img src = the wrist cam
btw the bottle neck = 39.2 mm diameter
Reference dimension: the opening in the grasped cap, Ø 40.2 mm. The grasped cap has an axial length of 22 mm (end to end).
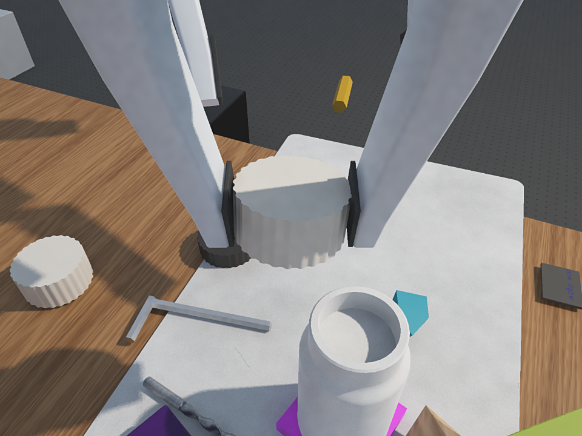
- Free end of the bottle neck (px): [359, 325]
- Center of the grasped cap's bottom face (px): [289, 230]
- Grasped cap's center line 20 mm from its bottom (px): [292, 189]
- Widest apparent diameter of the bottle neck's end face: 98 px
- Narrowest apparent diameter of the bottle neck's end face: 81 px
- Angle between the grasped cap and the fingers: 19 deg
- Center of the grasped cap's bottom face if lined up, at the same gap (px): [365, 288]
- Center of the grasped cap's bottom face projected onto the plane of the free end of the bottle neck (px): [289, 268]
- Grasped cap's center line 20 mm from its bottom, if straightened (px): [289, 192]

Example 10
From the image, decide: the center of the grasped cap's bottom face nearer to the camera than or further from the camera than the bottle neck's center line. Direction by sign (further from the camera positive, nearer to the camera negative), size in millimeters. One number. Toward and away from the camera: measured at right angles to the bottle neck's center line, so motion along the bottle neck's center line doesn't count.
+25.5

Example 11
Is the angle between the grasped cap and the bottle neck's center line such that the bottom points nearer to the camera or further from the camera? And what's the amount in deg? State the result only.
Nearer, 7 deg

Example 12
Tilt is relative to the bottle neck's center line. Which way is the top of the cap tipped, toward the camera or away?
away

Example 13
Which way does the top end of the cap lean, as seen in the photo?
Right

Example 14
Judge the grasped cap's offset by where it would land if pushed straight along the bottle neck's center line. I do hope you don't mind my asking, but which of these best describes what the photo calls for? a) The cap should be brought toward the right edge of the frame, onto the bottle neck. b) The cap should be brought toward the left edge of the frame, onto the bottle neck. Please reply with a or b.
a

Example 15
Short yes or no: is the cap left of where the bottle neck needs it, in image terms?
Yes
